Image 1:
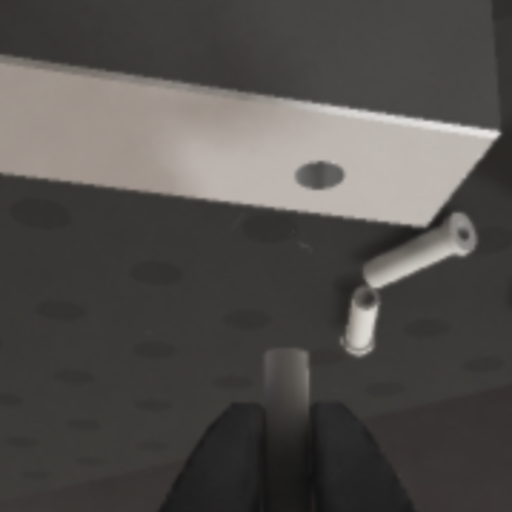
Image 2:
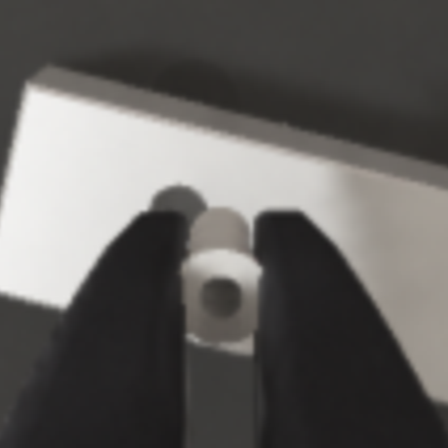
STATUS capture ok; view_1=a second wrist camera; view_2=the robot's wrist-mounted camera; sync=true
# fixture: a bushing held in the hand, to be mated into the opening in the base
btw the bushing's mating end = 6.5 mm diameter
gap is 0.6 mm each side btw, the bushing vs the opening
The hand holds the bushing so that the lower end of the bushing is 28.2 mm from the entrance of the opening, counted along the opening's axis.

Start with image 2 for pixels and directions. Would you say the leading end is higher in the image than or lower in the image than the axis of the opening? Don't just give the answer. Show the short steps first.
Leading end at (220, 236), opening at (178, 215)
Gap along the axis ≈ 28.2 mm
Pushed straight in, it lands at (220, 190)
Its miss has a component of 25.0 px toward the top of the picture
Scale that way ≈ 7.77 px/mm
Offset = 25.0 / 7.77 = 3.2 mm
Final answer: higher

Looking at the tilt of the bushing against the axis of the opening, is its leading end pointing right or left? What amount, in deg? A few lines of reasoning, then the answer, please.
Leading end at (220, 236)
20 mm back along its center line: (221, 280)
If it were straight, that would be at (221, 280)
The difference has a component of 0.0 px left
At about 10.67 px/mm, that's 0.0 / 10.67 = 0.0 mm
Its back end leans asin(0.0 / 20) = 0° that way
Final answer: 0°

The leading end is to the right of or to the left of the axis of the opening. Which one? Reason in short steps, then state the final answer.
Leading end at (220, 236), opening at (178, 215)
Gap along the axis ≈ 28.2 mm
Pushed straight in, it lands at (220, 190)
Its miss has a component of 41.9 px right
Scale that way ≈ 7.89 px/mm
Offset = 41.9 / 7.89 = 5.3 mm
Final answer: right
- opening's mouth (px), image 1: (319, 175)
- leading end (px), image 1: (286, 356)
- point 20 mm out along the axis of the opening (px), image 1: (321, 295)
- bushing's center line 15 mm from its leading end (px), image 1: (286, 453)
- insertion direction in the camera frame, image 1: [0.00, -0.96, 0.27]
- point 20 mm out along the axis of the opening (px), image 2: (173, 249)
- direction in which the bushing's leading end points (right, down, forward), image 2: [0.01, -0.25, 0.97]
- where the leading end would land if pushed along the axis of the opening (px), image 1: (284, 187)

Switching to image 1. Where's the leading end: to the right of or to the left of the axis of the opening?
left
